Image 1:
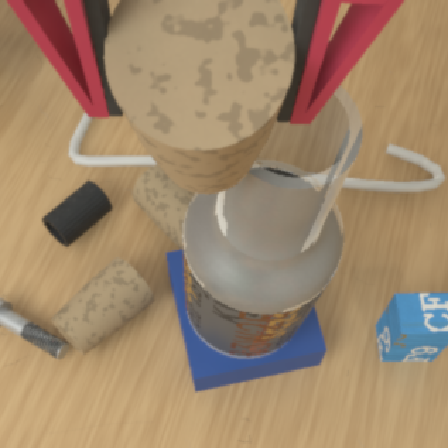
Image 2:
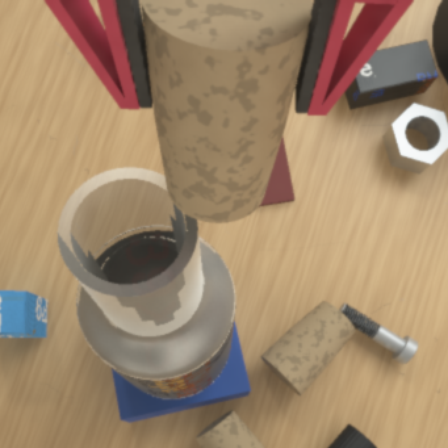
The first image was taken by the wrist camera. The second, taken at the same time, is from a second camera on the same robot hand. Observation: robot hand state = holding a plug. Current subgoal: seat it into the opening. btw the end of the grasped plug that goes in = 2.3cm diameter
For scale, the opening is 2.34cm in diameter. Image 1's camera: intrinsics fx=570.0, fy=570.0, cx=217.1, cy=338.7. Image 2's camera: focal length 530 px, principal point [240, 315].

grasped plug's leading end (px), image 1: [206, 142]
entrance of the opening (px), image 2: [128, 230]
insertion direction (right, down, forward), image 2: [-0.04, 0.25, 0.97]
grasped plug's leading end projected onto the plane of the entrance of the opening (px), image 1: [206, 157]
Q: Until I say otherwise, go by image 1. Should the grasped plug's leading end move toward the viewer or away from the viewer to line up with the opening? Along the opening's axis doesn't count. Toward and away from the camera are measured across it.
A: away
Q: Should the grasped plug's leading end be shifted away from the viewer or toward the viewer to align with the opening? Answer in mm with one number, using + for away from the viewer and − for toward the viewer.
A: +10
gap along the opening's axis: 5 mm
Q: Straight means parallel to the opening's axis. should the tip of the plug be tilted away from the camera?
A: no
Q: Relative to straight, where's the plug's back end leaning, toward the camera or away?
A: It's leaning toward the camera.
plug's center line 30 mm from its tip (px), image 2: [225, 42]
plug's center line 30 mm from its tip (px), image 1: [201, 76]
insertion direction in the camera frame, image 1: [-0.04, 0.25, 0.97]
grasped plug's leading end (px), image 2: [216, 185]
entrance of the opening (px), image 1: [293, 126]
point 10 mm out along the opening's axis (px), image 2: [119, 208]
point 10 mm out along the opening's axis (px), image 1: [302, 93]
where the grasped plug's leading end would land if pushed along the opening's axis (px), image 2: [216, 197]
